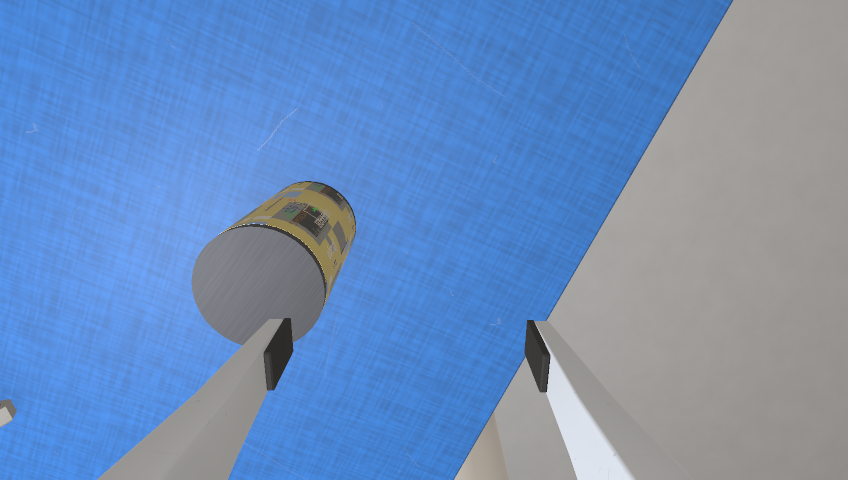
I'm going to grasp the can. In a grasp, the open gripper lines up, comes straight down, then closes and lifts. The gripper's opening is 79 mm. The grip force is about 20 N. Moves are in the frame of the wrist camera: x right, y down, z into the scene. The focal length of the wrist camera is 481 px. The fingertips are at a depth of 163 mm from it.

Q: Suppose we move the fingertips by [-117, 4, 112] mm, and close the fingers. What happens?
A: A finger hits the can on the way in.

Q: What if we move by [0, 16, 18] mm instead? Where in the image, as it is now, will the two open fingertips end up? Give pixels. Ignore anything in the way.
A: [305, 367] and [515, 368]

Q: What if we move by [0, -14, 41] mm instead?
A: [319, 281] and [504, 283]

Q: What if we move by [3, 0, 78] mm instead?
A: [340, 304] and [498, 305]

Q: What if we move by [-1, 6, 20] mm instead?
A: [303, 339] and [511, 341]

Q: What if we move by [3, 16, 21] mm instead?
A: [316, 364] and [522, 366]

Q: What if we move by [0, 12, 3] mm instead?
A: [294, 368] and [523, 370]

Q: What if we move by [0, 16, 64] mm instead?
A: [329, 341] and [496, 342]
